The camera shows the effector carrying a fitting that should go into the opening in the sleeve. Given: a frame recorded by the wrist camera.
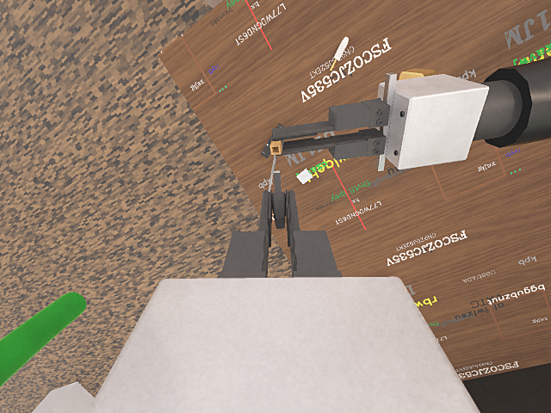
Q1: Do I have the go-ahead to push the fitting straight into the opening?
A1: No. Swing the fitting's back end 8° to the left and 6° away from the viewer, pivoting on its leading end. Roll it 4° anticlockwise, as seen from its back end. Shift the fitting 6.3 mm to the left and 6.2 mm toward the viewer. Then push it straight in.

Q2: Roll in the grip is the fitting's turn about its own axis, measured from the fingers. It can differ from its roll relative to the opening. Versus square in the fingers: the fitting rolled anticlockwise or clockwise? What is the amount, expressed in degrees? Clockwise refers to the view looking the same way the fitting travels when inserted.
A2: Hard to tell from this view: somewhere between 27° clockwise and 20° anticlockwise. A closer look or another angle would help.

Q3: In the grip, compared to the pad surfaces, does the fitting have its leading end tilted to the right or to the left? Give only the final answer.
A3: left

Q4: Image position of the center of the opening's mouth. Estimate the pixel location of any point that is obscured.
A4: (275,149)

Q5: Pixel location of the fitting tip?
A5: (276,173)

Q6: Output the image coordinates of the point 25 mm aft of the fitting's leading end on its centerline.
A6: (277,188)

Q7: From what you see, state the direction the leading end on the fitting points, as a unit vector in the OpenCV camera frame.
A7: [-0.02, -0.54, 0.84]

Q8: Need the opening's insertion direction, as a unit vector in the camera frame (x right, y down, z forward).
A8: [0.13, -0.59, 0.80]

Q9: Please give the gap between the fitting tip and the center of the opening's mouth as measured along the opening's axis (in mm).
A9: 26.0 mm

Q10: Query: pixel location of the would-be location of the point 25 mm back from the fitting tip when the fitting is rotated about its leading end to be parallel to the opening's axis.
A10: (272,190)

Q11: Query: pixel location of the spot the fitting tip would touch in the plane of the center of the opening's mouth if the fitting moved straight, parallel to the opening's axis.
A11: (280,158)
